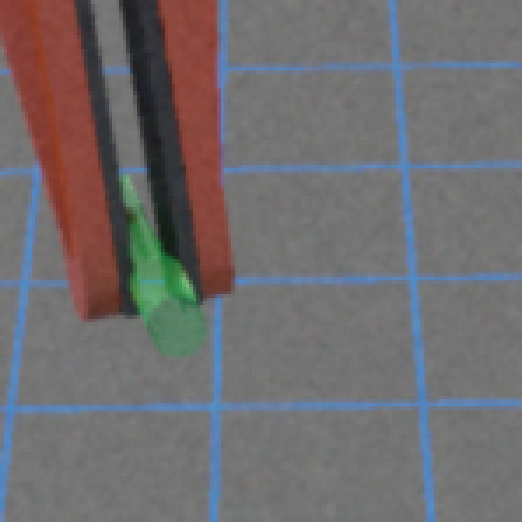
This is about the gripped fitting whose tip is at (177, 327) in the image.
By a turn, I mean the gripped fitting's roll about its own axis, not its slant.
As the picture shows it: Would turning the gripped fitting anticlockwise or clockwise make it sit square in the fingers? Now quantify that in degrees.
14° clockwise
